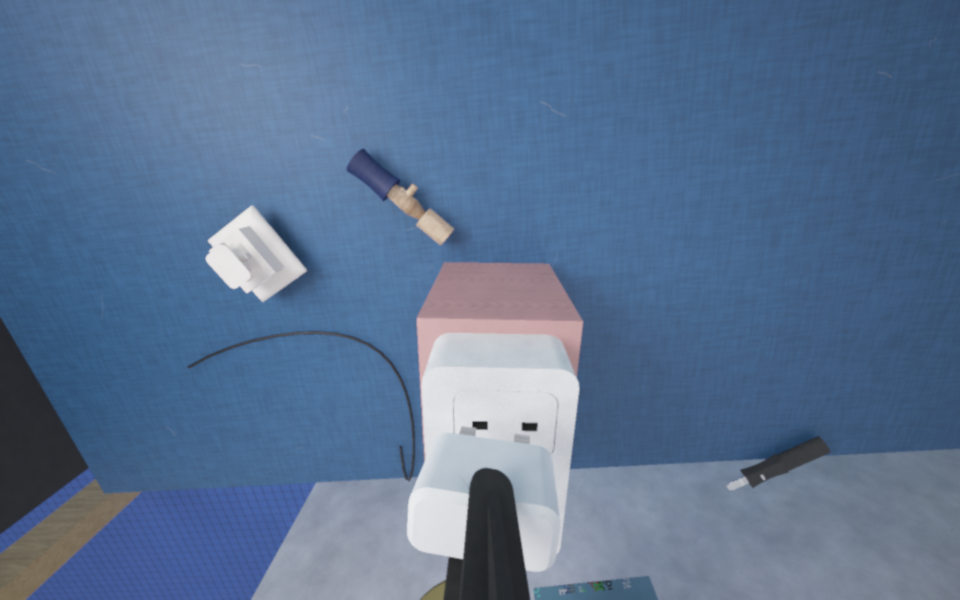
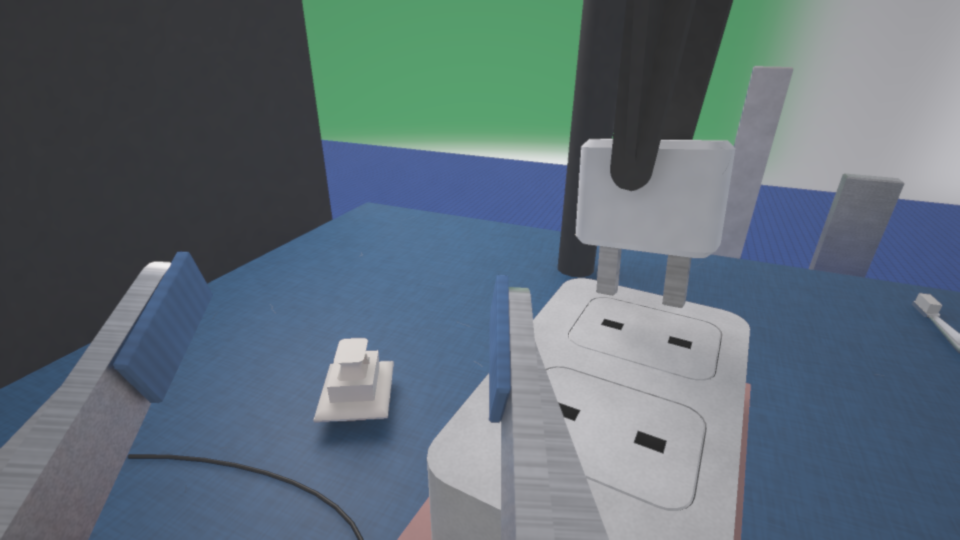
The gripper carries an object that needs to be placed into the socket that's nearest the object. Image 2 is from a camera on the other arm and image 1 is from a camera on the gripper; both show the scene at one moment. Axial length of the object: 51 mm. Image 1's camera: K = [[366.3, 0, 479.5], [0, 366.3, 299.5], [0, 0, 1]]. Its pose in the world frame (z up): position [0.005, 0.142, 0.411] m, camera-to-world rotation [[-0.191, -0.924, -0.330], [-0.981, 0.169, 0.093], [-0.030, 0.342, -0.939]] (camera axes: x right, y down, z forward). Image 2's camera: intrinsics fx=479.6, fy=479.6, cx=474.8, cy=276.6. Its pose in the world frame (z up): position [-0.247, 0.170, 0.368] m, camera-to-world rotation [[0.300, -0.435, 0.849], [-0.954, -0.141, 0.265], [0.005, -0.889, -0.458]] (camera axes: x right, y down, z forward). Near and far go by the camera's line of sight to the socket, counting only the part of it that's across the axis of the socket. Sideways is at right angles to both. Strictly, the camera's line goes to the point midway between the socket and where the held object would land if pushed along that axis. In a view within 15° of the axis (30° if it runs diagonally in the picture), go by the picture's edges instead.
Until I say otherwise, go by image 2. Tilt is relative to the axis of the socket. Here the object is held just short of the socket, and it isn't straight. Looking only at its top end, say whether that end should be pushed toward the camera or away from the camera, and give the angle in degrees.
Toward the camera, 9.6°
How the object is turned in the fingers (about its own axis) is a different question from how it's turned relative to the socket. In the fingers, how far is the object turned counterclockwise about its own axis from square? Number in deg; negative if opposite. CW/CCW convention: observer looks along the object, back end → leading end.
10.3
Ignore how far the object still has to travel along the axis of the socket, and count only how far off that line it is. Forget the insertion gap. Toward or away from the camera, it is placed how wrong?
Too far away from the camera
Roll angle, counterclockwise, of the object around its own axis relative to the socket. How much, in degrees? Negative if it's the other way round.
-3.8
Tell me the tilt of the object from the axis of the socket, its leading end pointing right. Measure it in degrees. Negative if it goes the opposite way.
4.0
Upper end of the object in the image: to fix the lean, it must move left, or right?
right
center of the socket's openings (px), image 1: (504, 426)
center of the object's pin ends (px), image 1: (494, 434)
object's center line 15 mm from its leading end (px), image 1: (491, 456)
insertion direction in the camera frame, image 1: [0.03, -0.34, 0.94]
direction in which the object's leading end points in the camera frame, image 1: [0.12, -0.19, 0.98]
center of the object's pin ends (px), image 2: (638, 299)
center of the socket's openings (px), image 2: (645, 333)
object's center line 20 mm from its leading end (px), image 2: (645, 240)
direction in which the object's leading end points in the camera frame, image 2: [0.00, 0.96, 0.29]
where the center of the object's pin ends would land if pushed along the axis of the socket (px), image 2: (634, 324)
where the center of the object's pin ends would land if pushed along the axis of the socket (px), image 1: (494, 418)
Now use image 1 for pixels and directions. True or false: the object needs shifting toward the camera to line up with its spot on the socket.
False
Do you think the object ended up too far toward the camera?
Yes
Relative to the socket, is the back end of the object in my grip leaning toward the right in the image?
No
